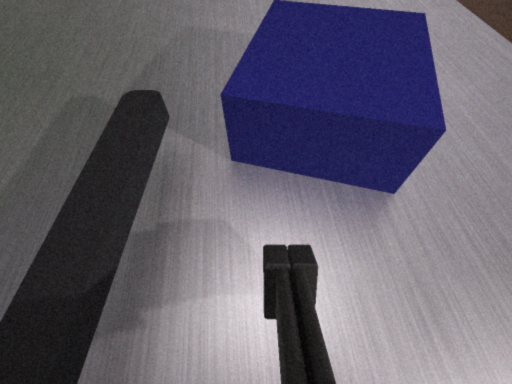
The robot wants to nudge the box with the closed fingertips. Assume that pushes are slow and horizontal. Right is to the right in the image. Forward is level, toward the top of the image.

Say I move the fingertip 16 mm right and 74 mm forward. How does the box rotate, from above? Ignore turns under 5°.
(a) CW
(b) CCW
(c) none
c

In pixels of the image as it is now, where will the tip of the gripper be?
(305, 140)
